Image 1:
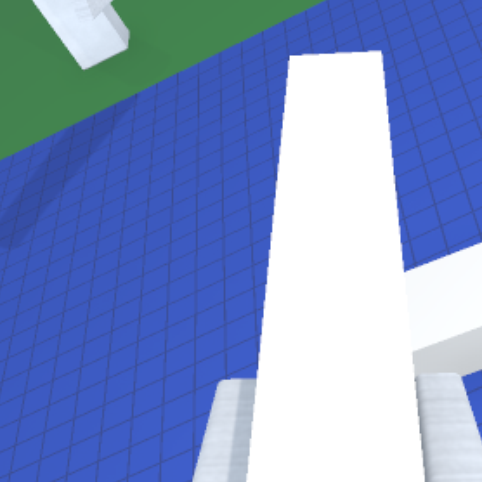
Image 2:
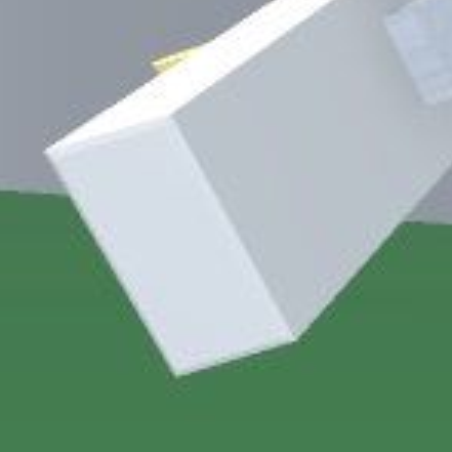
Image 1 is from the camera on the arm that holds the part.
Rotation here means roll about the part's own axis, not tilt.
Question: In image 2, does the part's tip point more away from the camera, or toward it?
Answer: Toward
